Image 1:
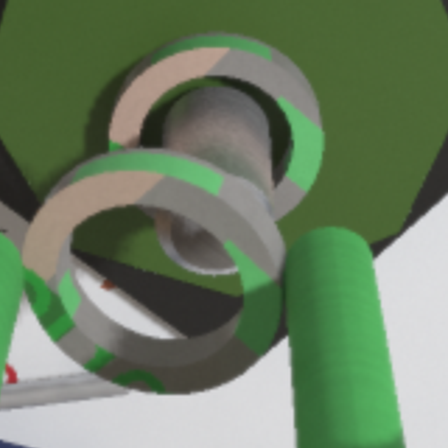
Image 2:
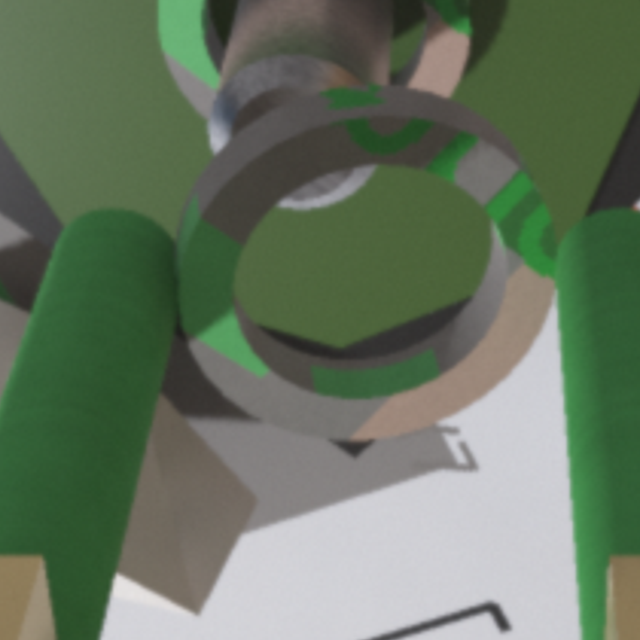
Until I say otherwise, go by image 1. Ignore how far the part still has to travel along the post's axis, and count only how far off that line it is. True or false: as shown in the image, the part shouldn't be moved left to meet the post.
True
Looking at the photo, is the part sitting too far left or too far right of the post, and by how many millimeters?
Too far left, 6.5 mm
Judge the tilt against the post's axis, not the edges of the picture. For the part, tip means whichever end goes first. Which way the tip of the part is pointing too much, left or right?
It points too much to the right.
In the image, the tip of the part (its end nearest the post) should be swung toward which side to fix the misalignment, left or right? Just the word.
left
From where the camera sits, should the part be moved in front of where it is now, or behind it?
behind
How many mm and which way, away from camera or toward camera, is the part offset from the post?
3.0 mm toward the camera.
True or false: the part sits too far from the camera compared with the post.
False
